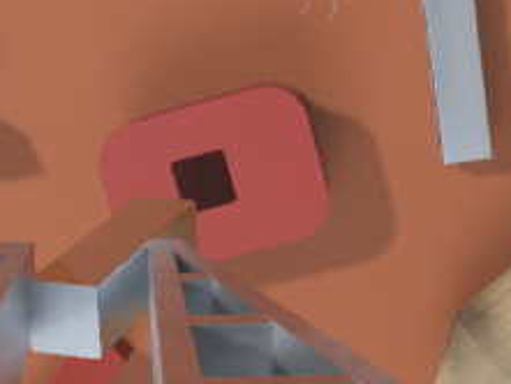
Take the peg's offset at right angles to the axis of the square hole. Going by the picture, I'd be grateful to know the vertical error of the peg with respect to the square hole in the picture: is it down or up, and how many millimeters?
Up, 0.9 mm
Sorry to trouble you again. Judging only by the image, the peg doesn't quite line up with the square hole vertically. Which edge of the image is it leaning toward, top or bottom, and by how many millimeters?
Top, 0.9 mm
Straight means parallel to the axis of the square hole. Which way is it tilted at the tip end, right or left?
right
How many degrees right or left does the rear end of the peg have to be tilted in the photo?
14° right.
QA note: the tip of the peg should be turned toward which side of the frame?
Left
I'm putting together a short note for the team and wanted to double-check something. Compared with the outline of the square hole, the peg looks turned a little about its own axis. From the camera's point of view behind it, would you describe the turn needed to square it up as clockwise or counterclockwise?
Counterclockwise
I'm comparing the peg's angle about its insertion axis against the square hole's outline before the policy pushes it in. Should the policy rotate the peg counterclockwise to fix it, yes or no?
Yes.
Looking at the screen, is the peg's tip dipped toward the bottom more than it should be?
No
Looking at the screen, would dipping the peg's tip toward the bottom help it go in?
Yes
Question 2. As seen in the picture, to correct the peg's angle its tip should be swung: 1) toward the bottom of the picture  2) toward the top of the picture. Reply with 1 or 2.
1
